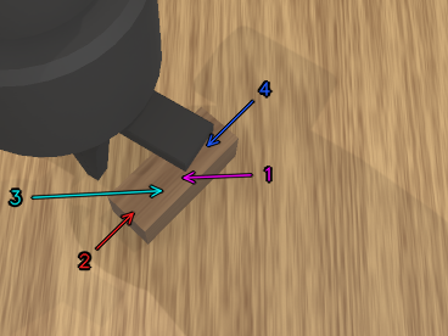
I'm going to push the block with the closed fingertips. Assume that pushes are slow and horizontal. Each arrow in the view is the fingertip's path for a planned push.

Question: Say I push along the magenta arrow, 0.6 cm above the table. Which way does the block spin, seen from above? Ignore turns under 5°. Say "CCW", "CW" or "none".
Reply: CCW
